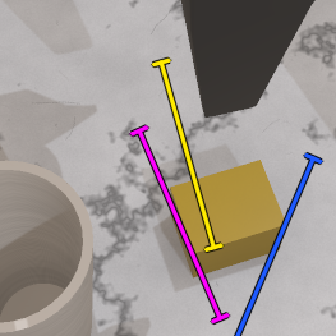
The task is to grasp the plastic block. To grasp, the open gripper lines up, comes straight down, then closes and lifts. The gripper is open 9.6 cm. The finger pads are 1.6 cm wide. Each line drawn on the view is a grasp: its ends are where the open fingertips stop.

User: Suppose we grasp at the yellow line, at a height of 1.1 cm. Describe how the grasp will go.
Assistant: A finger hits the plastic block on the way in.
